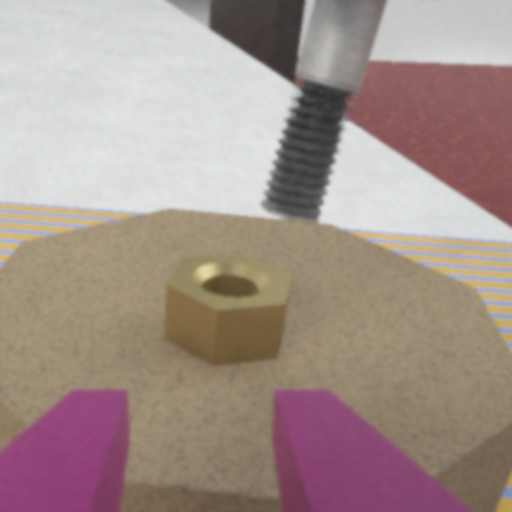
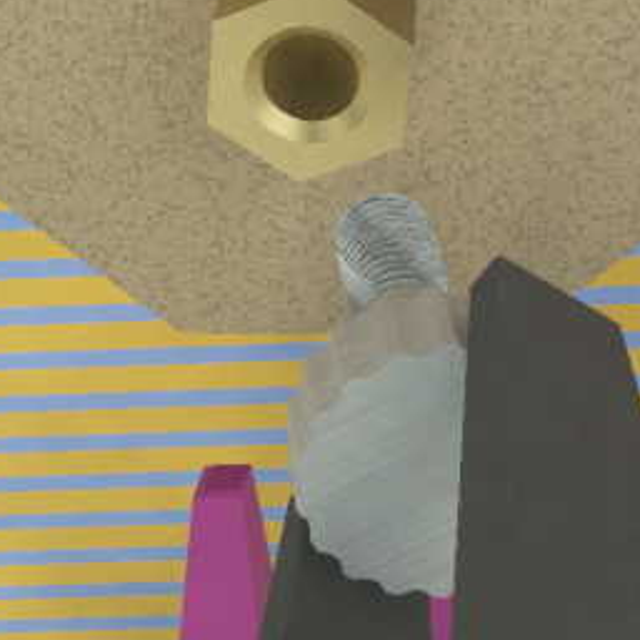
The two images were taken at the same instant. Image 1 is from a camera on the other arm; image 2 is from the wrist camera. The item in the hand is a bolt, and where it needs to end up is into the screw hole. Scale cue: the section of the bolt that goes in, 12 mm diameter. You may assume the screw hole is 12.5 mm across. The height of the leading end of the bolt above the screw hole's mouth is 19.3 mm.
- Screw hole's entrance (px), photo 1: [231, 279]
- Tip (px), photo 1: [289, 213]
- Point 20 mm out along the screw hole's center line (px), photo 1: [240, 189]
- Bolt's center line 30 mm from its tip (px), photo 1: [338, 45]
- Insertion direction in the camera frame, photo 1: [-0.07, 0.85, 0.52]
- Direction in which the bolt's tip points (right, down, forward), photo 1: [-0.23, 0.89, 0.39]
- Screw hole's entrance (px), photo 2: [309, 86]
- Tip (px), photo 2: [382, 234]
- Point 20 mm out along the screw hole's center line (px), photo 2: [298, 173]
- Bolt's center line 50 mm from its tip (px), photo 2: [443, 468]
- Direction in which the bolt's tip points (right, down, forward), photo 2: [-0.15, -0.53, 0.83]
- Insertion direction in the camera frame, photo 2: [0.00, -0.65, 0.76]
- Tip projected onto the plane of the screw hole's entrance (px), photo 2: [386, 148]
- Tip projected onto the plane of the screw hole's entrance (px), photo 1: [276, 303]
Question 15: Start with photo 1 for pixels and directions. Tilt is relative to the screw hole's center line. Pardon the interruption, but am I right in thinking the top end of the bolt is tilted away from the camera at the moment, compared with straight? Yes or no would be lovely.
Yes
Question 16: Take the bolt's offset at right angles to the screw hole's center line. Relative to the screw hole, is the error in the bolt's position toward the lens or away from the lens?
Toward the lens
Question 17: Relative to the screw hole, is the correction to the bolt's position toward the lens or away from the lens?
Away from the lens
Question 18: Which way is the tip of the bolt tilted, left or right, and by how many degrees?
Left, 8 degrees
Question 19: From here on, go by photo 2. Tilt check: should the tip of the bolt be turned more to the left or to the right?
right
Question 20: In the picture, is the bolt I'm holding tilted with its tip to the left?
Yes
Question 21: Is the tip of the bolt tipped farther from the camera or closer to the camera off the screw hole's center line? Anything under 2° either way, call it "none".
Farther
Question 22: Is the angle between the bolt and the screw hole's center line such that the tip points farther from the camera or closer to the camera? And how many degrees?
Farther, 9°
